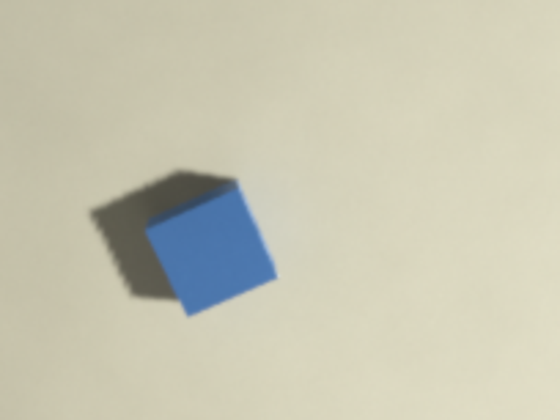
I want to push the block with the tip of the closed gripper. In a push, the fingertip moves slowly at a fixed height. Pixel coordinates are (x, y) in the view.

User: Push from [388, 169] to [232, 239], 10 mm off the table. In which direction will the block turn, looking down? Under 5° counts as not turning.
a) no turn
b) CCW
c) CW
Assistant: a
